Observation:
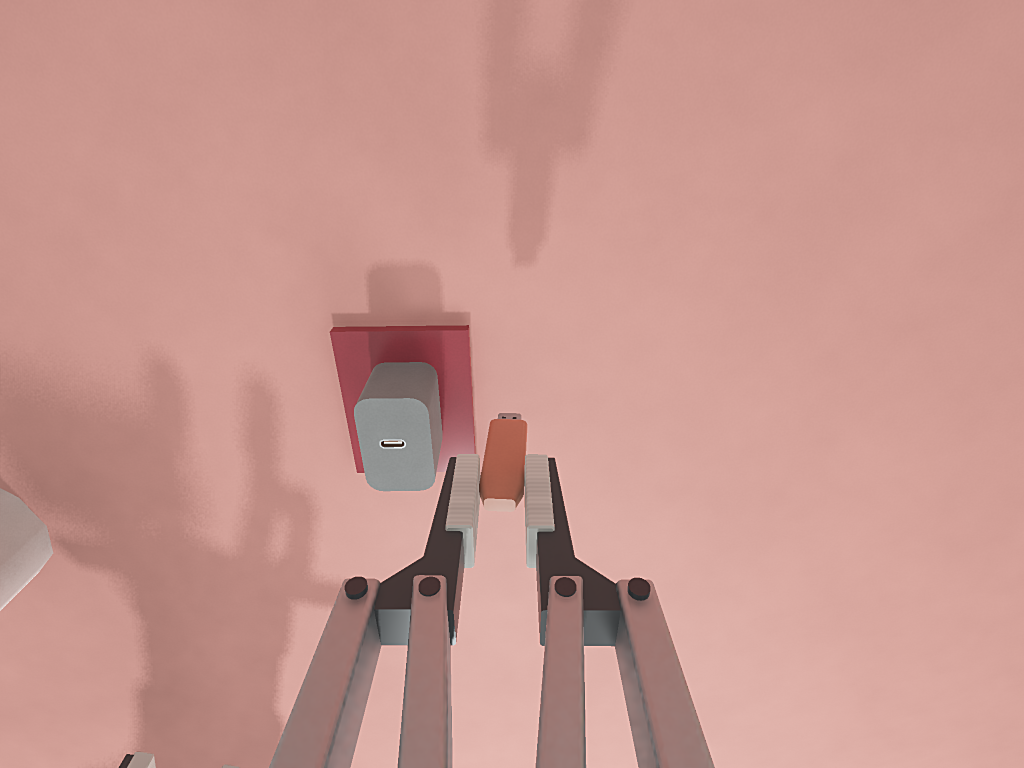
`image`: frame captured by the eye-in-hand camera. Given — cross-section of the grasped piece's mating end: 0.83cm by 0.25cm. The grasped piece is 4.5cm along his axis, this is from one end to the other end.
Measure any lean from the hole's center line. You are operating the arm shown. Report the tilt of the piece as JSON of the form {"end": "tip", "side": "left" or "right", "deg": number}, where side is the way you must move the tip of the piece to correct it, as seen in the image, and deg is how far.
{"end": "tip", "side": "left", "deg": 4}
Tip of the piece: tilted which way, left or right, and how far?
4° to the right
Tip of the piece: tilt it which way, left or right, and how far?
4° to the left
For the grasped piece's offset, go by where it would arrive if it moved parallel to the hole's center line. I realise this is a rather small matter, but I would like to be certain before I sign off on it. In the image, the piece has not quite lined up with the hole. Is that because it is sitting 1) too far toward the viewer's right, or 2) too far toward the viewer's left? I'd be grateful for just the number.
1
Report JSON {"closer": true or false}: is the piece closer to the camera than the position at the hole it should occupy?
{"closer": true}
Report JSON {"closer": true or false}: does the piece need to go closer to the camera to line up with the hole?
{"closer": false}
